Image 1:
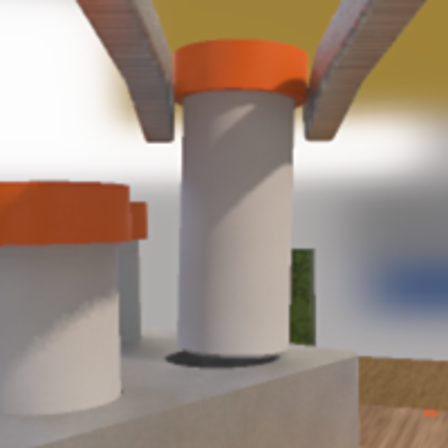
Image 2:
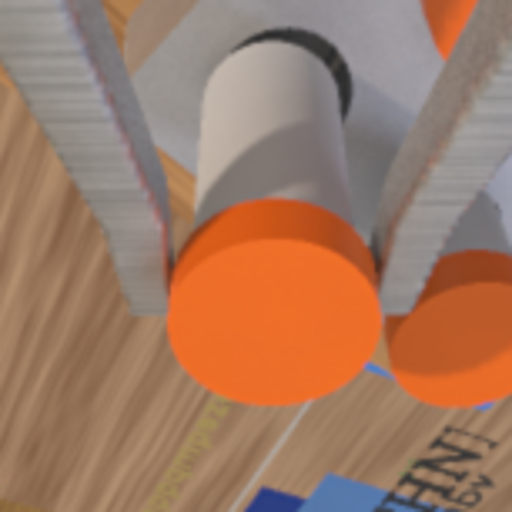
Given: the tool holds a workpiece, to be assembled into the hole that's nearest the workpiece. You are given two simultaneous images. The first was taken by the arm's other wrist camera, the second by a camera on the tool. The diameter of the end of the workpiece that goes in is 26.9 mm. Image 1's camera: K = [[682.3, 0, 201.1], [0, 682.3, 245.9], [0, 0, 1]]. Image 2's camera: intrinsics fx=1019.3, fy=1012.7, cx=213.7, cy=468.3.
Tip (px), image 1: (232, 349)
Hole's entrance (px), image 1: (222, 357)
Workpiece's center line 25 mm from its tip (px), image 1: (235, 245)
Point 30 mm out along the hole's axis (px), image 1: (219, 232)
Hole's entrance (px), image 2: (283, 96)
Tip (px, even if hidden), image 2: (270, 106)
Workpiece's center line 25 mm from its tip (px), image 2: (271, 172)
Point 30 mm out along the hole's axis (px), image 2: (293, 176)
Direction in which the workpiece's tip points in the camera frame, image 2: [0.03, -0.73, 0.68]
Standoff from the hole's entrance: 1.7 mm
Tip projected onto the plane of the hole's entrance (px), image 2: (270, 101)
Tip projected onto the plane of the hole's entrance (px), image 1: (232, 355)

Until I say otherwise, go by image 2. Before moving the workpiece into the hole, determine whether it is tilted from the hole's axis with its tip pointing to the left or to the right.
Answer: Right
